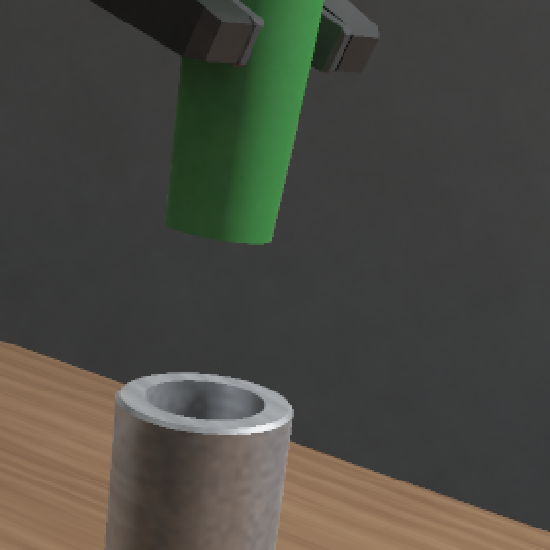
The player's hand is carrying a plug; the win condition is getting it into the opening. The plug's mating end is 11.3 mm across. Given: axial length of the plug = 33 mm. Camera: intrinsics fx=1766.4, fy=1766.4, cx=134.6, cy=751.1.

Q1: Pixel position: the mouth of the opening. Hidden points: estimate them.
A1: [204, 399]
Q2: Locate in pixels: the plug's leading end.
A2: [218, 231]
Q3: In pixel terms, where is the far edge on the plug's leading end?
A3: [219, 224]
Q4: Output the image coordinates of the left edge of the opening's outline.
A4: [144, 393]
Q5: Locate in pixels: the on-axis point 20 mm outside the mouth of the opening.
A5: [226, 181]
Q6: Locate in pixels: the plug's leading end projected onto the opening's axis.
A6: [221, 229]
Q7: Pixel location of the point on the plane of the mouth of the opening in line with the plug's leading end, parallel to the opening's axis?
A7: [201, 402]
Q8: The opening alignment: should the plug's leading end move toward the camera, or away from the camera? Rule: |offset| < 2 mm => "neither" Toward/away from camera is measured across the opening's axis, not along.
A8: neither
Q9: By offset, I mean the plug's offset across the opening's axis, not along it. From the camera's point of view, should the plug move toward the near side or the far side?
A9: Toward the far side.
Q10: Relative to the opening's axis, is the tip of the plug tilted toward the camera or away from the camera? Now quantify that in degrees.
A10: 4.8° toward
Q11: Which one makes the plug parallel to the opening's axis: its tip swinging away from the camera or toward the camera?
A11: away
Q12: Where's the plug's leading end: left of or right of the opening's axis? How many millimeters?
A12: 0 mm
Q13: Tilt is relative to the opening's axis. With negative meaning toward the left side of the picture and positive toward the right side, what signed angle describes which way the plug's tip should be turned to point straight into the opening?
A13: +3.5°
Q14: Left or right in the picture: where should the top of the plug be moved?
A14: Left
